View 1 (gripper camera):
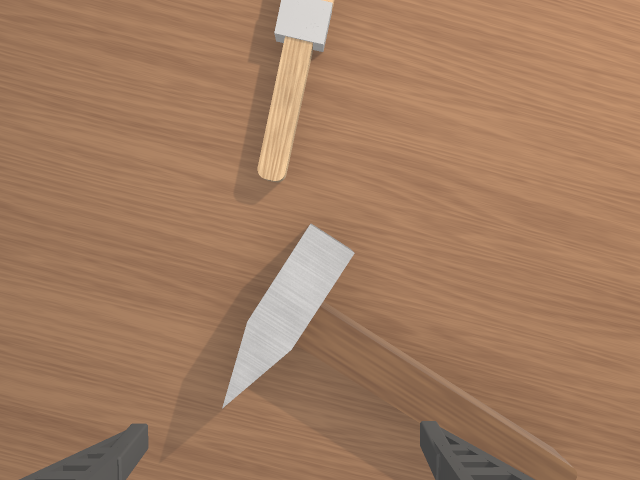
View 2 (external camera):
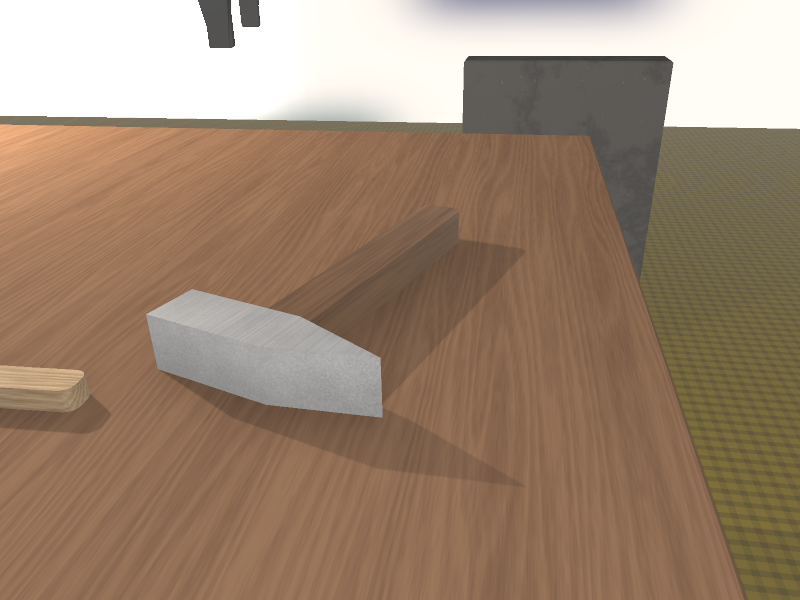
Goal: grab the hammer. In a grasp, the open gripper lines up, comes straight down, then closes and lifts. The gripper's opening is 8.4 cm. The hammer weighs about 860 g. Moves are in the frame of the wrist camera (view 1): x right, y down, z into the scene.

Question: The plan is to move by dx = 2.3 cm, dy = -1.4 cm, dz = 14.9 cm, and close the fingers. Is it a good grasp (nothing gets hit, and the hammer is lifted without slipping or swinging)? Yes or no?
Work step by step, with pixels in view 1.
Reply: Open fingertips: (273, 311) and (401, 310)
Their height above the table: 1.1 cm
Way in: a finger hits the hammer at (262, 313).
Answer: No
